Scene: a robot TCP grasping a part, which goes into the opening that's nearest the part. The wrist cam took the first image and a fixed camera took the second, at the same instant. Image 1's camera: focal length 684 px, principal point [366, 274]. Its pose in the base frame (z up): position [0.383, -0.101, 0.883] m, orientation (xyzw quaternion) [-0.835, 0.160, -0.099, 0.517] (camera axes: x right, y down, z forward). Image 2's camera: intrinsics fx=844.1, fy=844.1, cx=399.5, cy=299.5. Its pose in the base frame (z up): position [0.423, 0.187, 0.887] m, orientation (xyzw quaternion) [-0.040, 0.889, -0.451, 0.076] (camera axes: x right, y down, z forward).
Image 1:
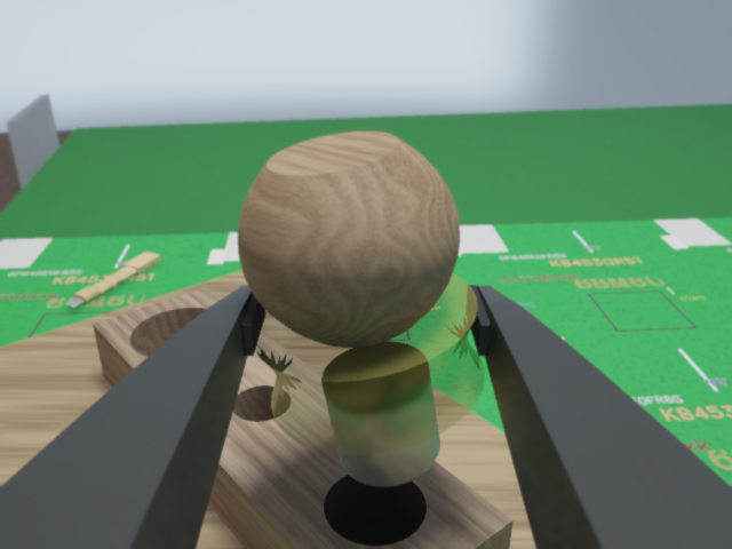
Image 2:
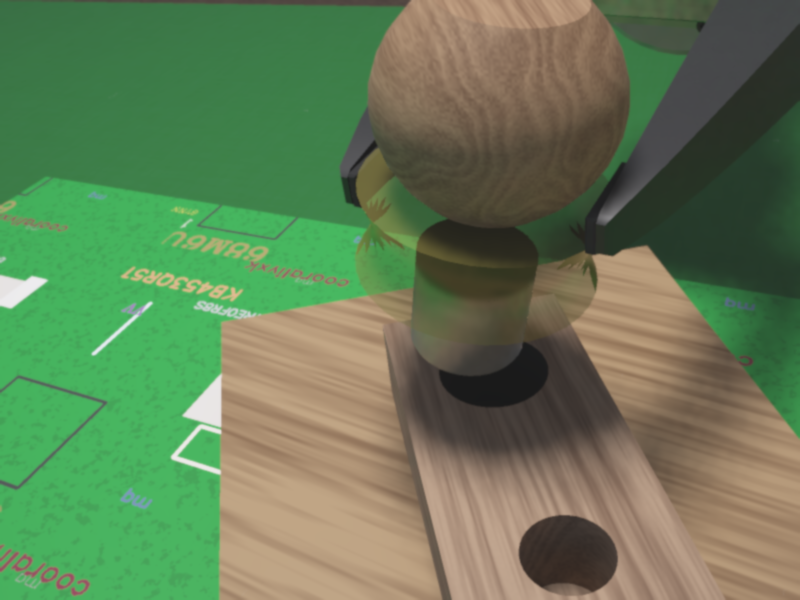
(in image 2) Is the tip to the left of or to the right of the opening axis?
Left
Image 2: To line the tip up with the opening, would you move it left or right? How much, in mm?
Right, 6.2 mm
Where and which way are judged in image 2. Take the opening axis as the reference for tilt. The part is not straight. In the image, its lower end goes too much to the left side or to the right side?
left
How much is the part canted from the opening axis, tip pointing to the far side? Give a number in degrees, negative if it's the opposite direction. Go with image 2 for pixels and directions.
4
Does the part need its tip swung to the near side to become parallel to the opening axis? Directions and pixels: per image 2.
Yes
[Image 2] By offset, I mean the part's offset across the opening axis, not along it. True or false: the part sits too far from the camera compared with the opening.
False
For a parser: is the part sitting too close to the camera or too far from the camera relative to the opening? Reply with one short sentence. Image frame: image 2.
It is too close to the camera.
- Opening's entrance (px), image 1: [375, 505]
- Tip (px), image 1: [390, 451]
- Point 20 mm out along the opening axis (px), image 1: [375, 446]
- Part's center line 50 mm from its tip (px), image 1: [358, 286]
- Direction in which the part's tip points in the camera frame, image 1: [0.16, 0.88, 0.44]
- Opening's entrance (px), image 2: [493, 369]
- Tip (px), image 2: [466, 337]
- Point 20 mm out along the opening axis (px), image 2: [490, 306]
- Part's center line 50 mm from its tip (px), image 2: [489, 156]
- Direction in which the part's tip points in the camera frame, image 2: [-0.04, 0.76, 0.65]
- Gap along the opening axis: 13.4 mm
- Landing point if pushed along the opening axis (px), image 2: [469, 379]
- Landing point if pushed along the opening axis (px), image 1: [389, 489]
